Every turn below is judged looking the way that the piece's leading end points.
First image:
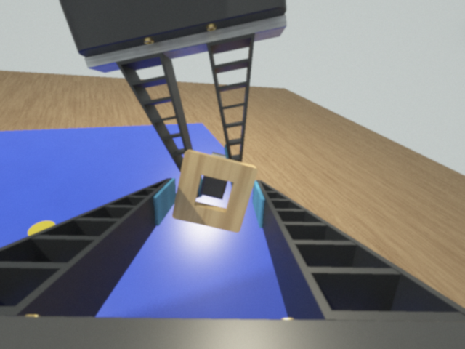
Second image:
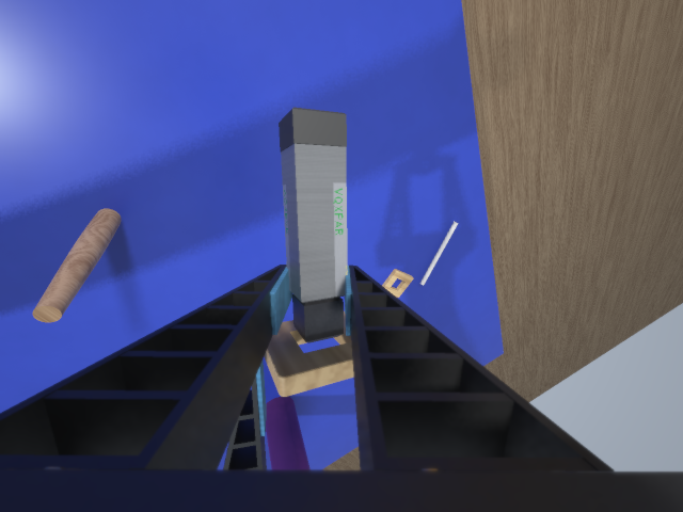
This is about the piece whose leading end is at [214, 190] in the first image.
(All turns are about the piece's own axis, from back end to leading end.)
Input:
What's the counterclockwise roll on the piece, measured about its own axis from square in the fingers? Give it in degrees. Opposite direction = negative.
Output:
-13
